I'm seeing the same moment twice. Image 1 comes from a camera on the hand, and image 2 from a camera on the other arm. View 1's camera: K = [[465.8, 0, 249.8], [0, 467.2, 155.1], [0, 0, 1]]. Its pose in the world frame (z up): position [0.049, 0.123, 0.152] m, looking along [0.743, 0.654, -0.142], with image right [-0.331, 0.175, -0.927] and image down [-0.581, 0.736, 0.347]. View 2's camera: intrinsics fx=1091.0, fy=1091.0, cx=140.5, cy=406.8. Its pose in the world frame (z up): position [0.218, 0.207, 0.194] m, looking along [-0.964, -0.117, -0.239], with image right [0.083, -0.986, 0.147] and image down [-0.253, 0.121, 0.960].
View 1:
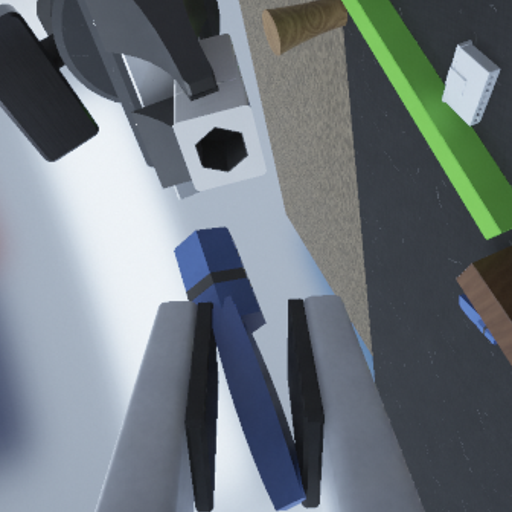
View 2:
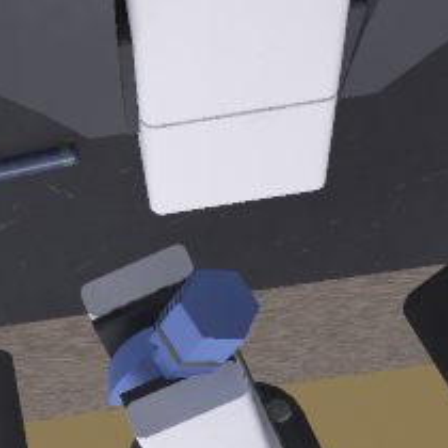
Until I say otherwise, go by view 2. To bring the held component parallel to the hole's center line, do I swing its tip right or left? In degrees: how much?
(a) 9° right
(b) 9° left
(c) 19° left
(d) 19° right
c
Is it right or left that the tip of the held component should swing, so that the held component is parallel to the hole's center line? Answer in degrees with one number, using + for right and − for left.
-19
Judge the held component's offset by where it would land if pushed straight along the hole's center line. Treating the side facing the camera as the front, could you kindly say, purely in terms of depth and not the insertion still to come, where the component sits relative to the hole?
In front of it
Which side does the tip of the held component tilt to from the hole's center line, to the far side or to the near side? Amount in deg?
near side, 7°
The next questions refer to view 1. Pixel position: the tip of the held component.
(204, 244)
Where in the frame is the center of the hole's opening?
(221, 150)
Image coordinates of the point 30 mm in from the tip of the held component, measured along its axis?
(275, 449)
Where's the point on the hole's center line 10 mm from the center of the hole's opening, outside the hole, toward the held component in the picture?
(226, 179)
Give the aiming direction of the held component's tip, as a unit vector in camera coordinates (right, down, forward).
[-0.35, -0.71, 0.61]
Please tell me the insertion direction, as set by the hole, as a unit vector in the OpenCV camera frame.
[-0.13, -0.54, 0.83]
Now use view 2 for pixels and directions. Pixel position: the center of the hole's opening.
(226, 137)
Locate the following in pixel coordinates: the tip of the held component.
(220, 304)
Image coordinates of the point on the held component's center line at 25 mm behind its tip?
(161, 371)
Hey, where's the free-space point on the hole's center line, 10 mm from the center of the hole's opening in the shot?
(226, 196)
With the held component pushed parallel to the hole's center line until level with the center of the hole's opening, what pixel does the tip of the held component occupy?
(219, 183)
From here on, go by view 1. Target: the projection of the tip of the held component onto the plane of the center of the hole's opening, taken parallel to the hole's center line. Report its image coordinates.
(198, 163)
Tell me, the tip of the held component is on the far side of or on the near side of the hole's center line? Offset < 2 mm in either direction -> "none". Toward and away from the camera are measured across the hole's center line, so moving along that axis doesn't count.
far side
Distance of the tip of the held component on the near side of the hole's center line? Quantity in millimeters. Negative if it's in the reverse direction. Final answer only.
-2
